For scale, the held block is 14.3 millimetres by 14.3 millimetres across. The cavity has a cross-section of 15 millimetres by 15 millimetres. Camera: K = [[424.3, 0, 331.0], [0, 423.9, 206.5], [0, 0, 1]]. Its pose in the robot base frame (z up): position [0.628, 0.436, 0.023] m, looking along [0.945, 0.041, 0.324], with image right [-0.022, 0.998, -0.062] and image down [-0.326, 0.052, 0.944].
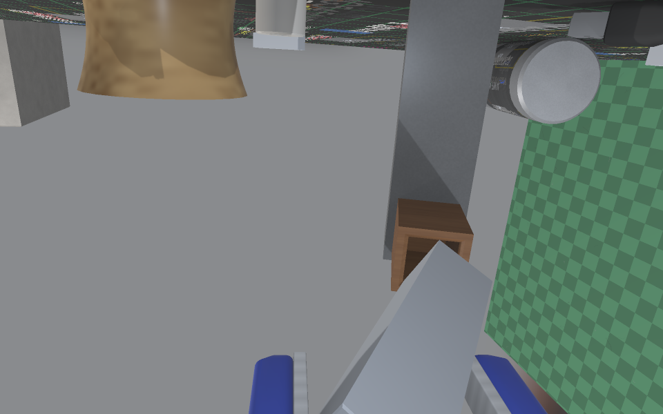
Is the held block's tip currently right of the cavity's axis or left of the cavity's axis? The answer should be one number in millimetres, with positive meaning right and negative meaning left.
3.0

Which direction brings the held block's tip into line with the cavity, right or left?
Left

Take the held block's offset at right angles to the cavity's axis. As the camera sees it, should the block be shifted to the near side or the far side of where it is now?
the far side

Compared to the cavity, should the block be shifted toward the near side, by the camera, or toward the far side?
Toward the far side, 9.3 mm.

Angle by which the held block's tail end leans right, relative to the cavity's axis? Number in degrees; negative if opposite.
-17

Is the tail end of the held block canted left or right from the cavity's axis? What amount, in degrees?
17° left

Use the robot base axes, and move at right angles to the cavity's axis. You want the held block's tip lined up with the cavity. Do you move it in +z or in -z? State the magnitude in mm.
9.8 mm +z

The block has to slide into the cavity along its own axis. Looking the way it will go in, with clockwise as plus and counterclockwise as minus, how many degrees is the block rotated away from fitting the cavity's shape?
+28°

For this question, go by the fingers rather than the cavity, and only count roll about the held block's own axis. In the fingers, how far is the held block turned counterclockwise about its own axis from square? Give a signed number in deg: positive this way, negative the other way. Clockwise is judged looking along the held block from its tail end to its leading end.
-28

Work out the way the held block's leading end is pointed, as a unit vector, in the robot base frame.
[0.89, 0.45, -0.03]

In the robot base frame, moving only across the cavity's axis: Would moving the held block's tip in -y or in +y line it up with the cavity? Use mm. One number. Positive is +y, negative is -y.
0.0

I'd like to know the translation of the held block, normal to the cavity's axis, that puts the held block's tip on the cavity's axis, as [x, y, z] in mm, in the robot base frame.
[0.0, 0.0, 9.8]

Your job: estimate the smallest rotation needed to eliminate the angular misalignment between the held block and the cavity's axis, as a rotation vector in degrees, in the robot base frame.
[0, -2, -17]
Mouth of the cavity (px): [430, 263]
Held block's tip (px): [446, 280]
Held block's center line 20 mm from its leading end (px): [425, 327]
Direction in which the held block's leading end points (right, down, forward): [0.43, -0.30, 0.85]
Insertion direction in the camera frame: [0.14, -0.31, 0.94]
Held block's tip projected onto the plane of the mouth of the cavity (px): [435, 233]
